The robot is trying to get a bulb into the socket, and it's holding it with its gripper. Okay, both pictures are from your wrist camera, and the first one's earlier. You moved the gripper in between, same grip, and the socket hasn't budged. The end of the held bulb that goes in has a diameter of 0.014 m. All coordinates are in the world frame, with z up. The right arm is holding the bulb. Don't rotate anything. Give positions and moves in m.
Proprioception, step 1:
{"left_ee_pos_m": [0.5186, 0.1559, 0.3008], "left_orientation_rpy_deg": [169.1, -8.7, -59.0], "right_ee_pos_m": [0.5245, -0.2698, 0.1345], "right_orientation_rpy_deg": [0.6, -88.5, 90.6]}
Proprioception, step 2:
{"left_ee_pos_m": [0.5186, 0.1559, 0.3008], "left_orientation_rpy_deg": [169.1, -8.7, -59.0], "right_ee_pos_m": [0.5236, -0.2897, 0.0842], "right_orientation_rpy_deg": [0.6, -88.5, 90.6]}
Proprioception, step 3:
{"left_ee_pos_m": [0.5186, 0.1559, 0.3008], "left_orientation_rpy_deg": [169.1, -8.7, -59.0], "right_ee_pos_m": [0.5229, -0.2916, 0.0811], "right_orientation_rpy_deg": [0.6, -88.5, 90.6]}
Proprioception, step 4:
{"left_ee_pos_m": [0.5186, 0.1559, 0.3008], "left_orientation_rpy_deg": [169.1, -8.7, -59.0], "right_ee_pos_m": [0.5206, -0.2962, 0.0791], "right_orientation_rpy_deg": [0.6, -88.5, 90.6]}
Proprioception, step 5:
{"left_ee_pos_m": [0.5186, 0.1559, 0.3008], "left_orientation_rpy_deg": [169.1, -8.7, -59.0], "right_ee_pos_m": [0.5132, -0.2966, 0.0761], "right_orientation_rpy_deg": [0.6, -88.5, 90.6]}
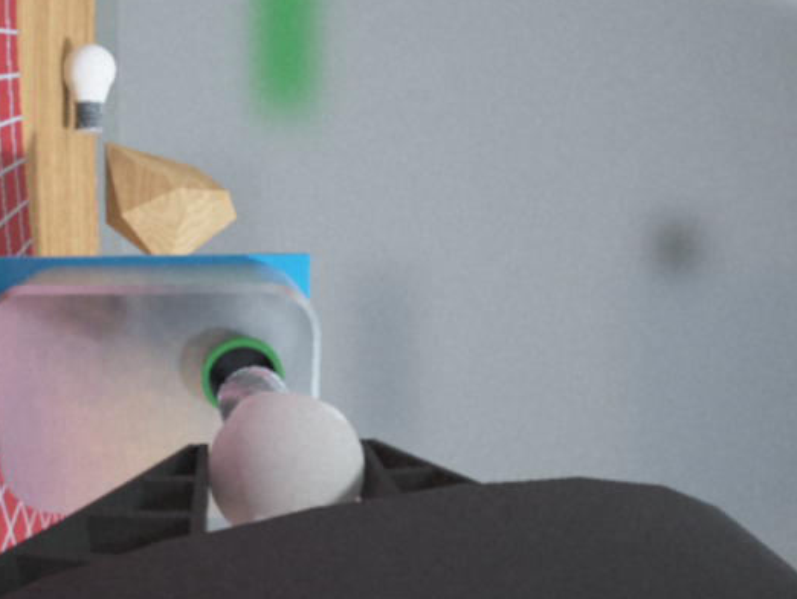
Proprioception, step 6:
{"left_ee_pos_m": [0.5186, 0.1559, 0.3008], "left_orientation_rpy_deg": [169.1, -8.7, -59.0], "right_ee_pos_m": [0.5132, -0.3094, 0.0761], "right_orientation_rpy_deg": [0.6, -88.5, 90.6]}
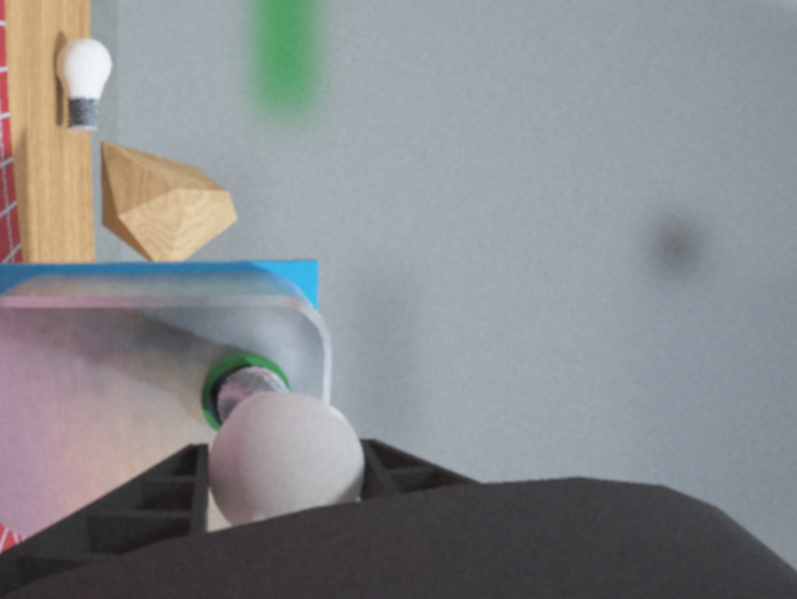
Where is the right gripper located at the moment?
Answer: [0.5132, -0.3094, 0.0761]

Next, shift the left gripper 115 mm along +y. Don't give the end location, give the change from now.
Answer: [0.0000, 0.1150, 0.0000]

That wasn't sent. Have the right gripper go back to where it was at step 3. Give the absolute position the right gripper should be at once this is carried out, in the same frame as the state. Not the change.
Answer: [0.5229, -0.2916, 0.0811]
